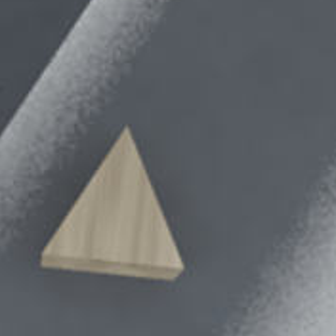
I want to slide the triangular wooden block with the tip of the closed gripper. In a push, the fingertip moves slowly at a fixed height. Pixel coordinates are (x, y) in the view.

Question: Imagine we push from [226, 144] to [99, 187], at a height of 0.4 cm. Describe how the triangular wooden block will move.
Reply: It slides, and turns counterclockwise by about 45° (seen from above).
